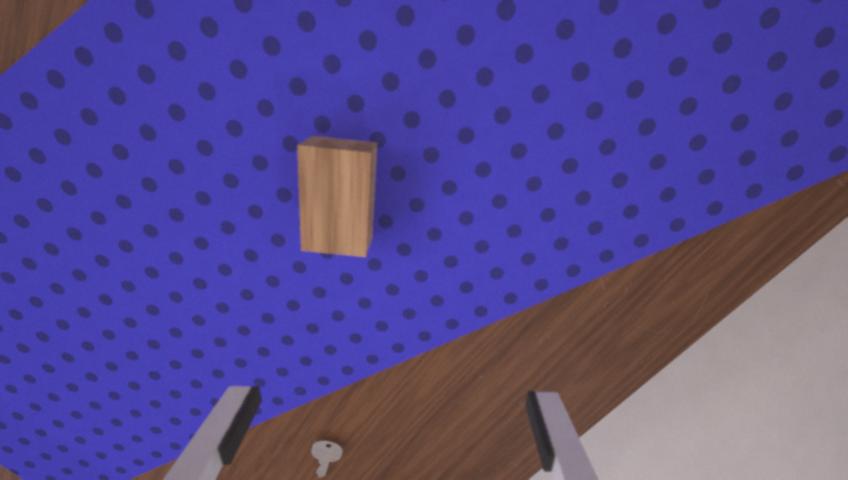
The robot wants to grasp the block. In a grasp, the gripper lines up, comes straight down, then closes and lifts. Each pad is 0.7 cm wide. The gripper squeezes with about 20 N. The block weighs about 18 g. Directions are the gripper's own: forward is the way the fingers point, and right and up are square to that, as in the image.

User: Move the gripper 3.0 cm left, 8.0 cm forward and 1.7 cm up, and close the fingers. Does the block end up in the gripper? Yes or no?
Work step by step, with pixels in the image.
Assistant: Open fingertips: [260, 237] and [432, 239]
Their height above the table: 0.7 cm
Way in: clear.
The fingers overlap it by 1.5 cm from their tips.
Width at the pads: 2.9 cm
Once gripped, the pads press on it head-on.
Weight: about 18 g
Center of mass: [339, 196], 2.3 cm horizontally from the middle of where it's gripped
The pads can hold that.
Answer: Yes
